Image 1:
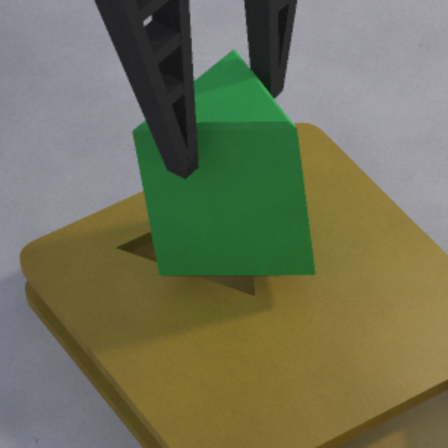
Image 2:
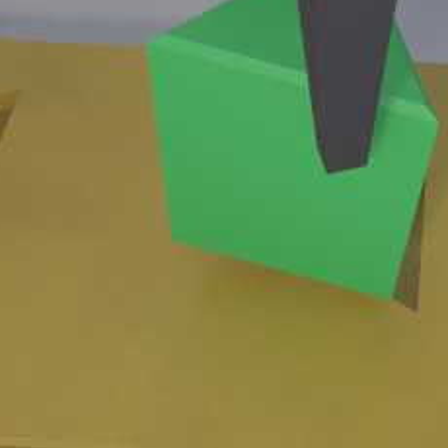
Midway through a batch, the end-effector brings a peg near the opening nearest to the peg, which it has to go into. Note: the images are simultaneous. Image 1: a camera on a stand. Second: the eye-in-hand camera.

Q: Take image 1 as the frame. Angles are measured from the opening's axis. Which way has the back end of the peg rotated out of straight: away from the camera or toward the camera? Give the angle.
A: Away from the camera, 6.5°
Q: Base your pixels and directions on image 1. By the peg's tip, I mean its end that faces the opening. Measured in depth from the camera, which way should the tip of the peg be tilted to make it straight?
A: Away from the camera
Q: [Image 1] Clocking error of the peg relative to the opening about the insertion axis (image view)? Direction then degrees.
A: CCW 20.6 deg
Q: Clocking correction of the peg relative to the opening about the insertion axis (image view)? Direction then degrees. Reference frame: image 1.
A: CW 20.6 deg
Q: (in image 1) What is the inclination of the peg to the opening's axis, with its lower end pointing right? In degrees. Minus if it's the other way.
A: 3.6
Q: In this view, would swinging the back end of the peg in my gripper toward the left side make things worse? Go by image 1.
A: Yes
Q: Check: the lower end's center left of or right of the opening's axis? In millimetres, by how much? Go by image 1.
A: Right, 9.0 mm
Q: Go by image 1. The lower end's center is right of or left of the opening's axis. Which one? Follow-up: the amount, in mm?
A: Right, 9.0 mm
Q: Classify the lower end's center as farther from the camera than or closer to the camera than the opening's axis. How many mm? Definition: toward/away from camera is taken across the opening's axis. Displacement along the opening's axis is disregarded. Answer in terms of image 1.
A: Closer, 6.8 mm
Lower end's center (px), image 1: (243, 250)
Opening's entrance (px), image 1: (206, 242)
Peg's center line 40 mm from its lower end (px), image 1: (223, 114)
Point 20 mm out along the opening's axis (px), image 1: (201, 182)
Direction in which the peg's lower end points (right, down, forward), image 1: [0.09, 0.74, 0.67]
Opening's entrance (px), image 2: (361, 217)
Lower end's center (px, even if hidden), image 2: (299, 224)
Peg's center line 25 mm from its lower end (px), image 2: (308, 125)
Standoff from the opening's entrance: 3.1 mm
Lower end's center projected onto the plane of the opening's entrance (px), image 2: (301, 234)
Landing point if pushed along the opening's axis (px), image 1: (244, 259)
